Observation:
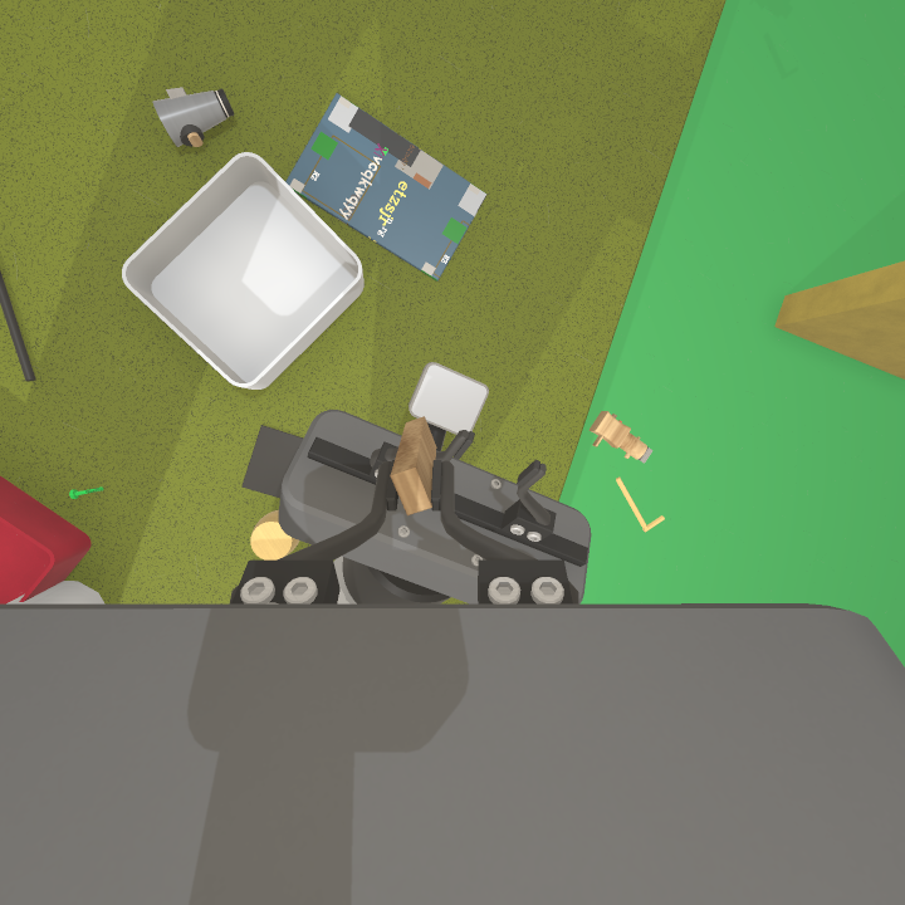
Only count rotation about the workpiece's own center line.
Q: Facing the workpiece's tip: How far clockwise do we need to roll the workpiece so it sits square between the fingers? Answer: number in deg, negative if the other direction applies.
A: -19

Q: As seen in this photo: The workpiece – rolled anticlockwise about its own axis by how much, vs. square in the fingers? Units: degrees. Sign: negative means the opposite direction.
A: 19
